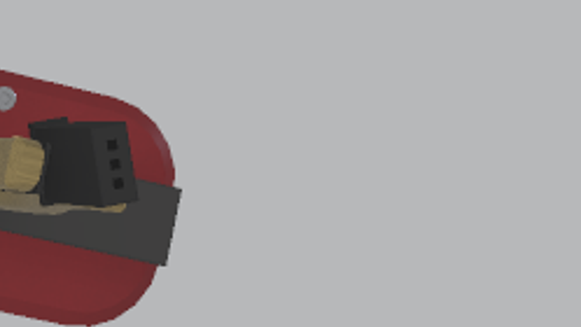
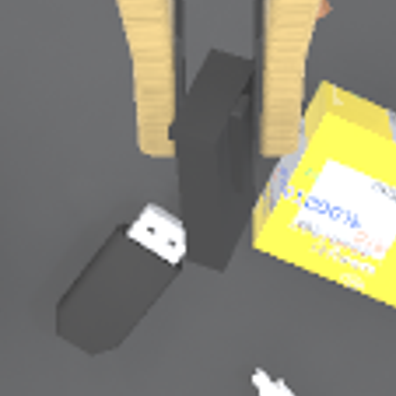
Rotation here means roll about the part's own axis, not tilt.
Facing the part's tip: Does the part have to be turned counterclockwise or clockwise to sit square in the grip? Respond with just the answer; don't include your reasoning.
Clockwise
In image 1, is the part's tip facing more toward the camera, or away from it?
Toward
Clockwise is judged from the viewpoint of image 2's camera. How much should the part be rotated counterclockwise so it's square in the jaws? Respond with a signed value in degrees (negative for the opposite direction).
22.4
